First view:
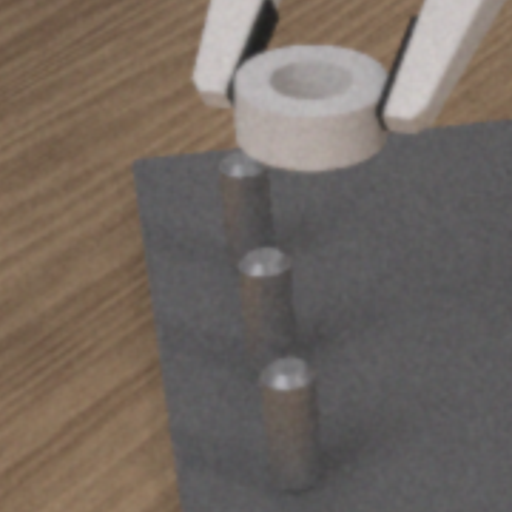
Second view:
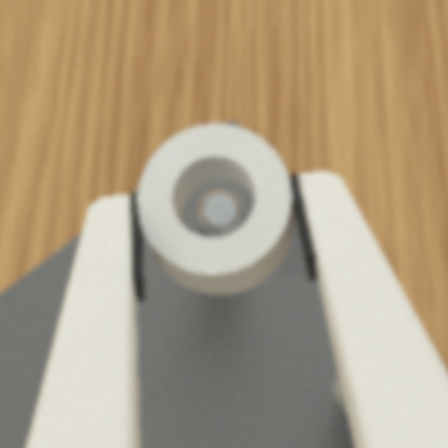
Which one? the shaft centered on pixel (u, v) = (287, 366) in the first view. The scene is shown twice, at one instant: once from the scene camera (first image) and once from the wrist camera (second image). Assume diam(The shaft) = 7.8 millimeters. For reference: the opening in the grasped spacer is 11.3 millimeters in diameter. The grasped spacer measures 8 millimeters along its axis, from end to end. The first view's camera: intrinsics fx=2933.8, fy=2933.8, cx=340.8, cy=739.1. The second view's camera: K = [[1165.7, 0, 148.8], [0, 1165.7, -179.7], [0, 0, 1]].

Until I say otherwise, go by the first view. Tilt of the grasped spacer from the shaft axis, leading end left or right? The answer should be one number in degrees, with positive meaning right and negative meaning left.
-3.1
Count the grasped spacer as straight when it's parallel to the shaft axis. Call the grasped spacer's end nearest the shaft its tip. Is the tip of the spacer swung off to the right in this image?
No.
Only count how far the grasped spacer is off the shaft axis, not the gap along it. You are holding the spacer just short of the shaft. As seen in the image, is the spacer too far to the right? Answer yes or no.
Yes
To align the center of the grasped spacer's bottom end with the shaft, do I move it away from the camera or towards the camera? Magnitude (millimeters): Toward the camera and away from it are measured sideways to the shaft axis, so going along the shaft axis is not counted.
Towards, 10.8 mm
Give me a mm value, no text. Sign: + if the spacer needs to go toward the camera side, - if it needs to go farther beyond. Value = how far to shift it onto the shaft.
10.8
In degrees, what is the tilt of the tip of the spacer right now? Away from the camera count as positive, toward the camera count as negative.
+3.4°
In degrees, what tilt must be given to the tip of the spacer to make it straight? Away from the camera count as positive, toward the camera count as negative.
-3.4°
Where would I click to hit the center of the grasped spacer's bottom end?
(311, 135)
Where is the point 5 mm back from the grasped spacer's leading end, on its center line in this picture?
(311, 101)
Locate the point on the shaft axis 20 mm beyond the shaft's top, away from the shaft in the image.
(277, 235)
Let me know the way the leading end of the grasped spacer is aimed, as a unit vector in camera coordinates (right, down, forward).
[0.00, 0.77, 0.64]
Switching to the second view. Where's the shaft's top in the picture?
(220, 209)
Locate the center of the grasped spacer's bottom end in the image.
(220, 219)
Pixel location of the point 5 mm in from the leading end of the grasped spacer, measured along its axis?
(216, 205)
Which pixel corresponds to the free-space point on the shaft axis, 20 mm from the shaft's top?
(214, 161)
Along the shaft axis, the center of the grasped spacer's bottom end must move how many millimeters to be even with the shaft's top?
29.0 mm
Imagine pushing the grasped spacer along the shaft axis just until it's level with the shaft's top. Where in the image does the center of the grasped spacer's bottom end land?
(228, 285)
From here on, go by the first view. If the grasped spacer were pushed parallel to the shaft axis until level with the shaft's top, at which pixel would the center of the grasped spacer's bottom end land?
(325, 326)
